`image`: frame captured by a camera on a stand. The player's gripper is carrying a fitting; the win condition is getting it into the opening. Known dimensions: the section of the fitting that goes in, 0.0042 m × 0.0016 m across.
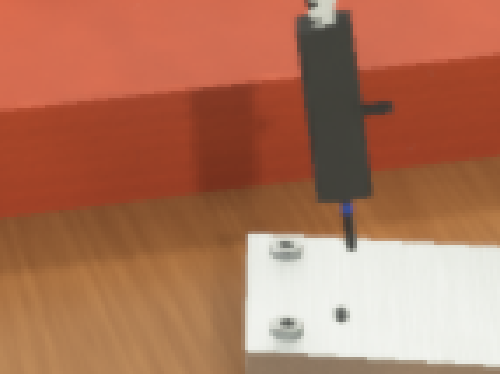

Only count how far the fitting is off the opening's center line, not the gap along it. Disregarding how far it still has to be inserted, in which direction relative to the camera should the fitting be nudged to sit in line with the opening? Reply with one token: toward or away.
toward

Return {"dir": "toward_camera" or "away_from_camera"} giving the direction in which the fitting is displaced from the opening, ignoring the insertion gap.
{"dir": "away_from_camera"}

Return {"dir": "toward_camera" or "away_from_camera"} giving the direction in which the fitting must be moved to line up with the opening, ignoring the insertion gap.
{"dir": "toward_camera"}

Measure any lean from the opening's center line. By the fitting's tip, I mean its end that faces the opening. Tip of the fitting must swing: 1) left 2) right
1

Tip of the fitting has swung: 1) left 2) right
2

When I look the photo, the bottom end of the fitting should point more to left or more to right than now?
left

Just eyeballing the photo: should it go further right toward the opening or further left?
It should go further left.

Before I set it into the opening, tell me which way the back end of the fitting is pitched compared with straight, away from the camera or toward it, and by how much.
Away from the camera by 10°

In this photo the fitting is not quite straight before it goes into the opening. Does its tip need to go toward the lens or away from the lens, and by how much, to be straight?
Away from the lens, 10°
